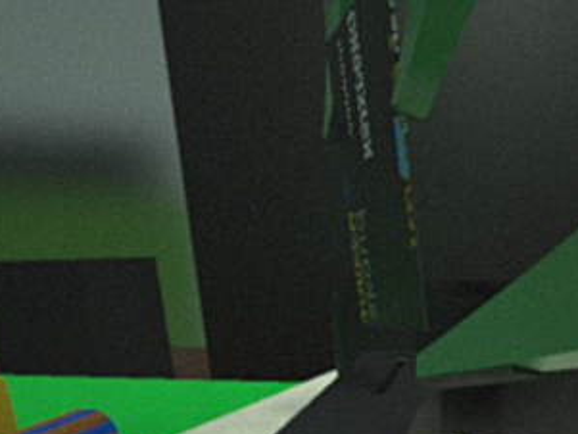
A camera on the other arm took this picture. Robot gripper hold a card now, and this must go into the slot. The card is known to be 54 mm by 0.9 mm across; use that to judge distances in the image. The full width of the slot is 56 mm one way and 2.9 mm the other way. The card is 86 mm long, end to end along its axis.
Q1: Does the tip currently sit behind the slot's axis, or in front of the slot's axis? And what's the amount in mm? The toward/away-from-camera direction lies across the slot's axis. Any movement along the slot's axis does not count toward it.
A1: Unclear from this view: somewhere between 13 mm in front and 0 mm. I'd look again from closer, or from another side.

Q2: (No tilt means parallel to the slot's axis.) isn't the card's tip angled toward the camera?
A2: yes

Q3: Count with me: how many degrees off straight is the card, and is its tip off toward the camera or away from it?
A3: 2 degrees, toward the camera.

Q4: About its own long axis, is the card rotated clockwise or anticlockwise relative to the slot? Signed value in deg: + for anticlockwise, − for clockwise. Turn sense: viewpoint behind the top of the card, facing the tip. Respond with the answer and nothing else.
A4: 29

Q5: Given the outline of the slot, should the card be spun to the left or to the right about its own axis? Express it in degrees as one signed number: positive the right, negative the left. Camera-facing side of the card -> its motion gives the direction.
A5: -29

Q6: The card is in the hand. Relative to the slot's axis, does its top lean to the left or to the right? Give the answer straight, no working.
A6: Left
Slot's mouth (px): [391, 374]
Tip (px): [391, 327]
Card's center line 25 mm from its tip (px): [381, 243]
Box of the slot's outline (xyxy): [373, 359, 405, 394]
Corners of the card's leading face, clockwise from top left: [364, 325], [366, 324], [426, 330], [423, 331]
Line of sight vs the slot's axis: 79°

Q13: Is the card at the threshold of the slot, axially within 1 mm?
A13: No
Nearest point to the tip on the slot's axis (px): [389, 325]
